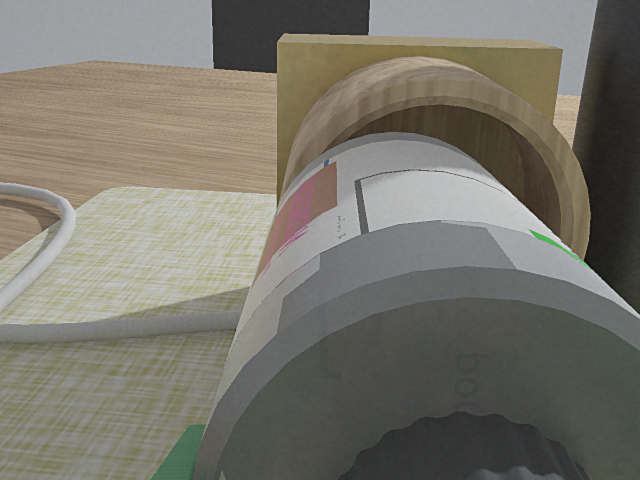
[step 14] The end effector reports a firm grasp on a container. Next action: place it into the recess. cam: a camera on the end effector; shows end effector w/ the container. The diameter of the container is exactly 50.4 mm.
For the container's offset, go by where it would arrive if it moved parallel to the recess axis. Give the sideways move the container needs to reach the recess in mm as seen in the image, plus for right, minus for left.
+9 mm
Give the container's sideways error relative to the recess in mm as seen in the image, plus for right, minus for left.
-9 mm
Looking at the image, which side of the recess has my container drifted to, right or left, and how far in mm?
Left, 9 mm
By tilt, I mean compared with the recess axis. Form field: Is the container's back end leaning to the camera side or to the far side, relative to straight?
The back end leans 3° to the camera side.
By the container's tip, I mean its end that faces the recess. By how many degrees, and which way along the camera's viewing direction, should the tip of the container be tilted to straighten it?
3° toward the camera
